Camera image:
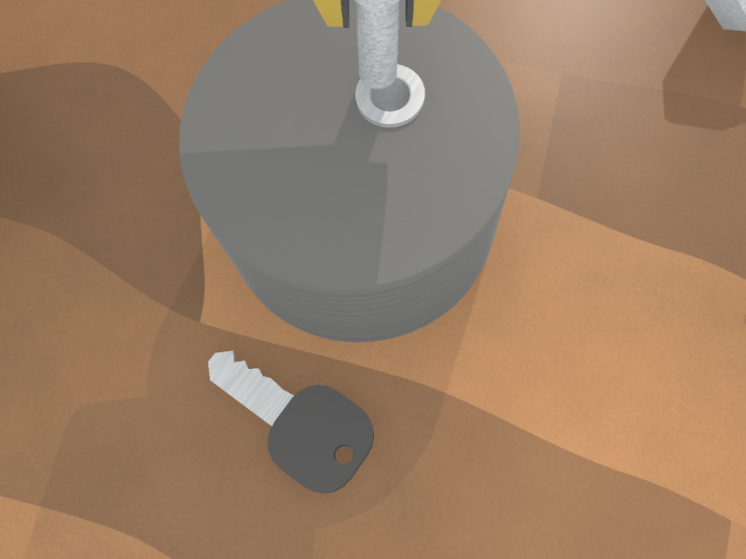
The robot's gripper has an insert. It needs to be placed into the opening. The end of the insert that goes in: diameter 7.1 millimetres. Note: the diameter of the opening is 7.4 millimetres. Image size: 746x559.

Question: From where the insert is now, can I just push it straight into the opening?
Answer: Not yet. Shift the insert 2.1 mm to the right and 3.6 mm nearer to the camera. Then push it straight in.
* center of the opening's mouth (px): [390, 93]
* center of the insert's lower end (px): [377, 72]
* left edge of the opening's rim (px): [370, 94]
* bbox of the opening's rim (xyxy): [370, 76, 409, 110]
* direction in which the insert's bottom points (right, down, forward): [0.01, 0.30, 0.95]
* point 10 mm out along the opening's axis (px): [388, 61]
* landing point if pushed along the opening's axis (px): [378, 77]
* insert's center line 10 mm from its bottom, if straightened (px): [375, 39]
